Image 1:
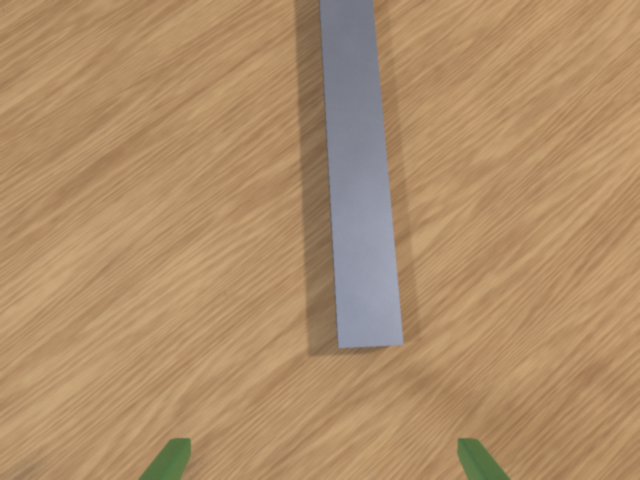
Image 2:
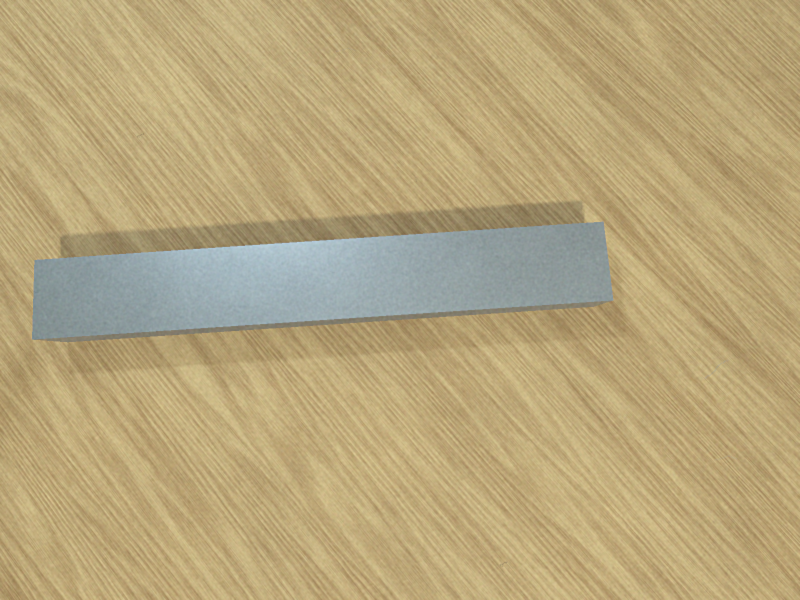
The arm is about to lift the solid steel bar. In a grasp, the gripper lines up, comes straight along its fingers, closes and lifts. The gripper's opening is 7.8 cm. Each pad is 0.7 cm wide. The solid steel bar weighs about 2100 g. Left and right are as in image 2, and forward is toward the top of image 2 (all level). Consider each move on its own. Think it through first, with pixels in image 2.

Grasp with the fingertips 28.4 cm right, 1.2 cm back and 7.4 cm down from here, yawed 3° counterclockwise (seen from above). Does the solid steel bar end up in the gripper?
Open fingertips: (602, 142) and (627, 342)
Their height above the table: 7.5 cm
Way in: clear.
Between the pads: nothing. They close 5.2 cm short of it.
Answer: No

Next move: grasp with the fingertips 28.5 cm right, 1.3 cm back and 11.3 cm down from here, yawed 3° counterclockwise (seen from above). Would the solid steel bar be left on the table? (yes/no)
Open fingertips: (571, 181) and (592, 348)
Their height above the table: 3.6 cm
Way in: clear.
Between the pads: nothing. They close 1.0 cm short of it.
Answer: yes
